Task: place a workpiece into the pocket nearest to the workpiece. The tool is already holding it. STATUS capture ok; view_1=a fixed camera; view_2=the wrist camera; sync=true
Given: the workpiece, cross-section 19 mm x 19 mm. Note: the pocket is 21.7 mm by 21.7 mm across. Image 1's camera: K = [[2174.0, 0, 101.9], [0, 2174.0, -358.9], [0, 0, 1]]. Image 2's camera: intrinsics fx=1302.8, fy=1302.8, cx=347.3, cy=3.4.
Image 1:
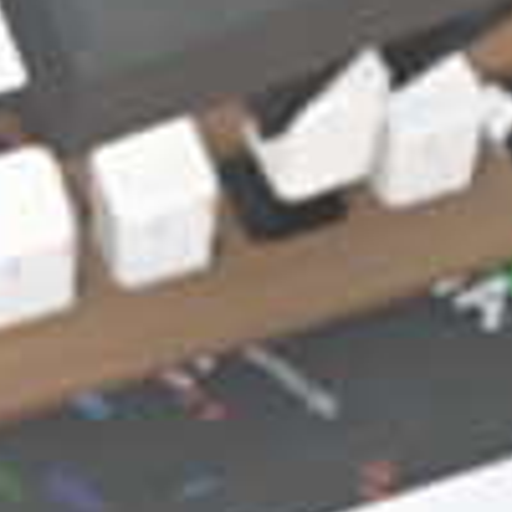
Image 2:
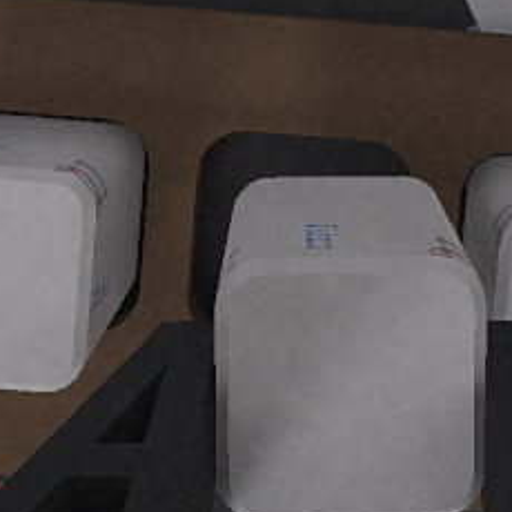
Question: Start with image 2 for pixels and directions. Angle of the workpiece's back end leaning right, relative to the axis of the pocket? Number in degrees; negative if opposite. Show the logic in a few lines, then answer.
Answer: Tip at [337, 277]
20 mm back along its center line: [346, 350]
If it were straight, that would be at [336, 345]
The difference has a component of 9.7 px right
At about 13.07 px/mm, that's 9.7 / 13.07 = 0.7 mm
Its back end leans asin(0.7 / 20) = 2° that way, so its tip points left
Final answer: +2
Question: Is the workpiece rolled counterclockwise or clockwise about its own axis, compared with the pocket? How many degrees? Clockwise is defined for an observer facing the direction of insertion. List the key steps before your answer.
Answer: Across its tip, its midline runs from [243, 278] to [430, 275]
Matched to the pocket, that would run from [244, 270] to [429, 283]
So it's rolled about 5° counterclockwise
Final answer: Counterclockwise, 5°
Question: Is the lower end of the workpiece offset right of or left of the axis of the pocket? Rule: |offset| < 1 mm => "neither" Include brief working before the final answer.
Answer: Tip at [337, 277], pocket at [299, 242]
Gap along the axis ≈ 11.5 mm
Pushed straight in, it lands at [337, 247]
Its miss has a component of 37.5 px right
Scale that way ≈ 9.94 px/mm
Offset = 37.5 / 9.94 = 3.8 mm
Final answer: Right
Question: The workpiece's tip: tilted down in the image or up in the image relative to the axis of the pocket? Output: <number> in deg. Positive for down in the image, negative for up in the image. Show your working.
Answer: Tip at [337, 277]
20 mm back along its center line: [346, 350]
If it were straight, that would be at [336, 345]
The difference has a component of 5.2 px down in the image
At about 12.87 px/mm, that's 5.2 / 12.87 = 0.4 mm
Its back end leans asin(0.4 / 20) = 1° that way, so its tip points up in the image
Final answer: -1
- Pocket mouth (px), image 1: [283, 185]
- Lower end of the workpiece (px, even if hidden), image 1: [305, 147]
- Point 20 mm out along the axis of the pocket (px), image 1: [289, 126]
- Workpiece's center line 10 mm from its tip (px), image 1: [311, 116]
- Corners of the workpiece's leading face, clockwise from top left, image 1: [244, 124], [325, 96], [368, 169], [285, 200]
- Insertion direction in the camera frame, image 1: [0.00, 0.72, 0.70]
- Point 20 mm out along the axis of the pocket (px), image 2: [292, 297]
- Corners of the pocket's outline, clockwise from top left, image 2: [200, 126], [417, 144], [398, 357], [183, 340]
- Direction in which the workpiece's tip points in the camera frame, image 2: [-0.04, -0.07, 1.00]
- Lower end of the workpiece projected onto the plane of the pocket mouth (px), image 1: [301, 180]
